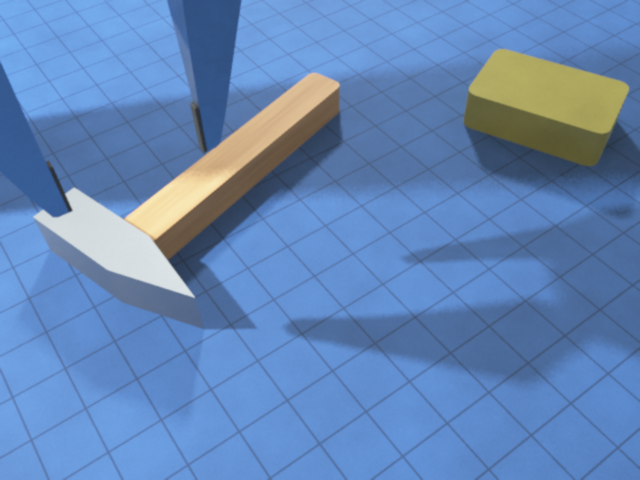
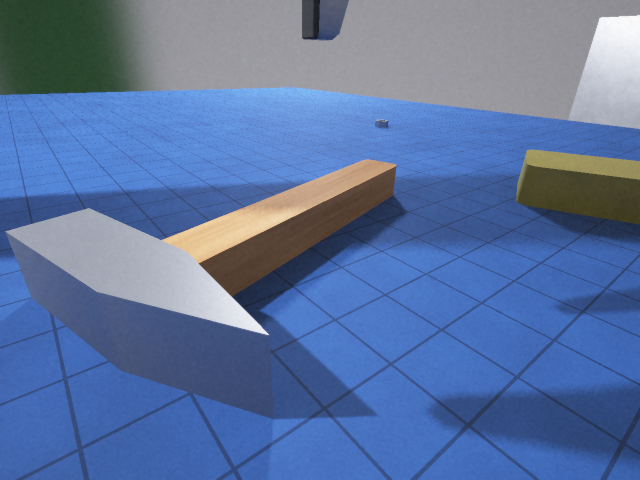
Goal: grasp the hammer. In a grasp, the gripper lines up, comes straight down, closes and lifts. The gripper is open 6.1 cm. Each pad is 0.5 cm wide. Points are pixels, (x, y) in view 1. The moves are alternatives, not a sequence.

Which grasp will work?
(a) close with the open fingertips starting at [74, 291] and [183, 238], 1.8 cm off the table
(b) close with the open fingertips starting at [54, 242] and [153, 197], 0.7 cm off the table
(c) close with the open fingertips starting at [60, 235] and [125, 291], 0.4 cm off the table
(a)
